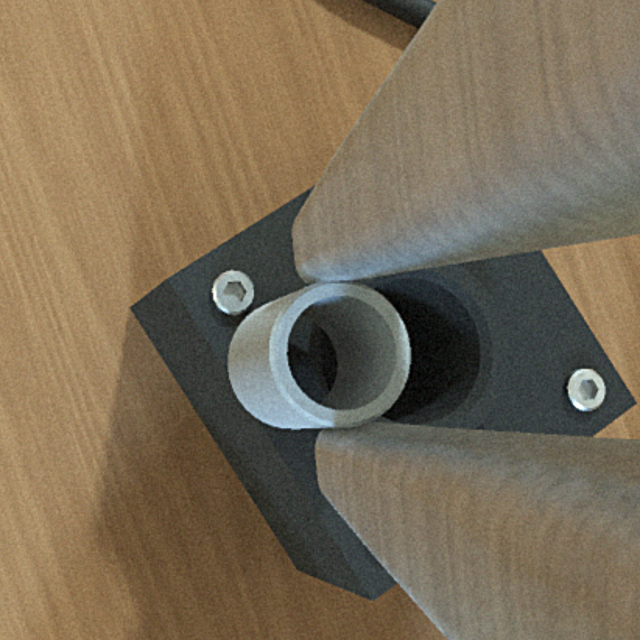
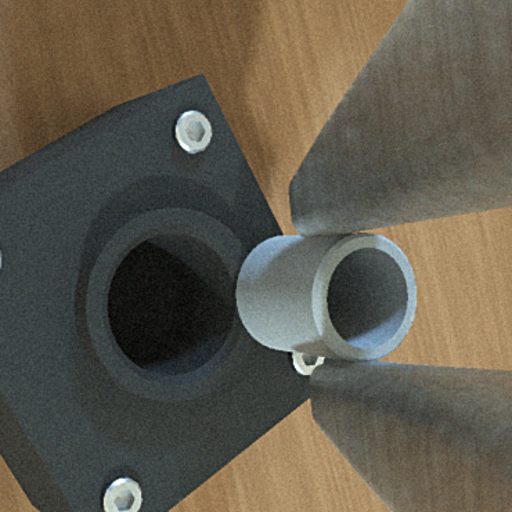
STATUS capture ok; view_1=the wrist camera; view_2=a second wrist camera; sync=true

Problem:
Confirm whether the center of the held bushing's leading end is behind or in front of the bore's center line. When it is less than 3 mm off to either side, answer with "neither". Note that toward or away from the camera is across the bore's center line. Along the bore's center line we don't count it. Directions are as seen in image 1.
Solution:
in front
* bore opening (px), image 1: [416, 350]
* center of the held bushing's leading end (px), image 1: [290, 364]
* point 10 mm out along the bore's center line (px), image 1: [455, 342]
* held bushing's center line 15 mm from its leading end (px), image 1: [336, 354]
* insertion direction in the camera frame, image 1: [-0.19, 0.10, 0.98]
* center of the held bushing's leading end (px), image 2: [285, 292]
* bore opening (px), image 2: [177, 305]
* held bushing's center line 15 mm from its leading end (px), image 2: [359, 297]
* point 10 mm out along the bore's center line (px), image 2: [217, 309]
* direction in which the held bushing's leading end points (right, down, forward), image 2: [-0.45, -0.02, 0.89]
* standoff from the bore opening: 0 mm
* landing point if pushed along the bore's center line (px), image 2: [284, 292]
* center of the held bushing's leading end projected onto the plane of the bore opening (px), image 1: [289, 364]
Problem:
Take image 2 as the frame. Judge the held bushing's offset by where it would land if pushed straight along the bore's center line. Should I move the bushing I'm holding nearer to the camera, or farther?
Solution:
I should move it nearer.
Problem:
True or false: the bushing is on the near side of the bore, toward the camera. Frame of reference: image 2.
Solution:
False
